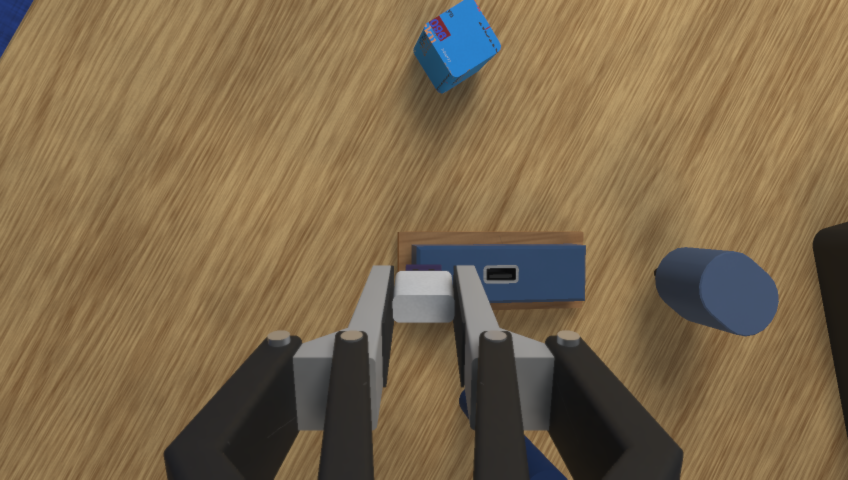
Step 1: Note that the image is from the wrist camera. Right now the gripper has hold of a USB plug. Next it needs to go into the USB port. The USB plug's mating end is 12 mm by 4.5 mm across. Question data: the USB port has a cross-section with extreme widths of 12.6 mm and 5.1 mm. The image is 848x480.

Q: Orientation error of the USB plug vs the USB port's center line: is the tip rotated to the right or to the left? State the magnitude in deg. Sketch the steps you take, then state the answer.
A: Tip at (423, 270)
30 mm back along its center line: (423, 305)
If it were straight, that would be at (440, 280)
The difference has a component of 16.5 px to the left
At about 3.43 px/mm, that's 16.5 / 3.43 = 4.8 mm
Its rear end leans asin(4.8 / 30) = 9° that way, so its tip points to the right
Answer: 9 deg right
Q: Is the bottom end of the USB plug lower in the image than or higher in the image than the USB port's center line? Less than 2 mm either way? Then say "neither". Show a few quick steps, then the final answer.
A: Tip at (423, 270), USB port at (501, 274)
Gap along the axis ≈ 34.0 mm
Pushed straight in, it lands at (409, 262)
Its miss has a component of 13.5 px toward the top of the picture
Scale that way ≈ 2.45 px/mm
Offset = 13.5 / 2.45 = 5.5 mm
Answer: higher
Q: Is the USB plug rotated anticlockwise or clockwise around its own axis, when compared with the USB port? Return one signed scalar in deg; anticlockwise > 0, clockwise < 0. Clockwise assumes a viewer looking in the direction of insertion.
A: 1
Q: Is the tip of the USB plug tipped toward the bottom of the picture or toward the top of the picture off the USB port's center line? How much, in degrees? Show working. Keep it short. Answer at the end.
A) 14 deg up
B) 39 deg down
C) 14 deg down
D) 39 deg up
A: Tip at (423, 270)
30 mm back along its center line: (423, 305)
If it were straight, that would be at (440, 280)
The difference has a component of 25.4 px toward the bottom of the picture
At about 3.46 px/mm, that's 25.4 / 3.46 = 7.3 mm
Its rear end leans asin(7.3 / 30) = 14° that way, so its tip points toward the top of the picture
Answer: A
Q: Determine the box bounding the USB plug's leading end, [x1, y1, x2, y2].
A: [405, 264, 441, 276]
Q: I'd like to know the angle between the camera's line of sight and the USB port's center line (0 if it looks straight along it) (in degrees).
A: 18
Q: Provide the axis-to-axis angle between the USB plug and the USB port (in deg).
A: 17
